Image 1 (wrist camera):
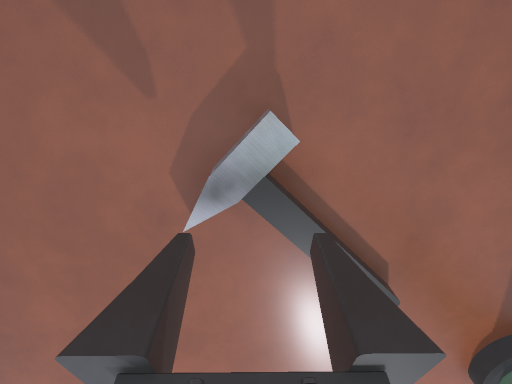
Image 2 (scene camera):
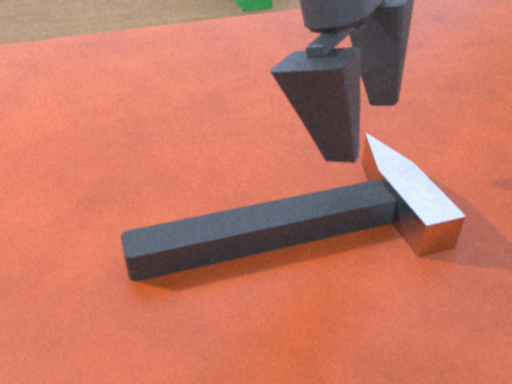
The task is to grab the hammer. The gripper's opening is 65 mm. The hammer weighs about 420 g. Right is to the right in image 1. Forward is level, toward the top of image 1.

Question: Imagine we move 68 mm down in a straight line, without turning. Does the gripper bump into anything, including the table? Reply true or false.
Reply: true
